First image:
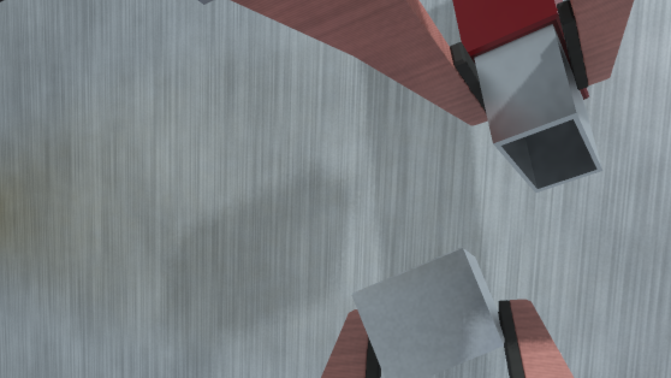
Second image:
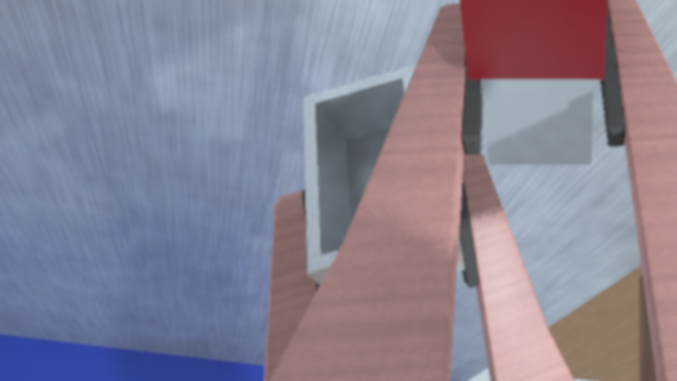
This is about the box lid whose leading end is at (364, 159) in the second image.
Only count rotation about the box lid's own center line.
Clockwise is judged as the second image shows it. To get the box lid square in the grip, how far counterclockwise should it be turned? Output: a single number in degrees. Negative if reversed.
8

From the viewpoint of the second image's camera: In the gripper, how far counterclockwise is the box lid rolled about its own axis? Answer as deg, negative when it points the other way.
-8

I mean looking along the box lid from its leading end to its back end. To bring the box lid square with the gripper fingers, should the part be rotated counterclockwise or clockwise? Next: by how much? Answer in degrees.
8 degrees counterclockwise

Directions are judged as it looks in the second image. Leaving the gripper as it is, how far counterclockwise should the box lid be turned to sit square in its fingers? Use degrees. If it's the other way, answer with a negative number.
8
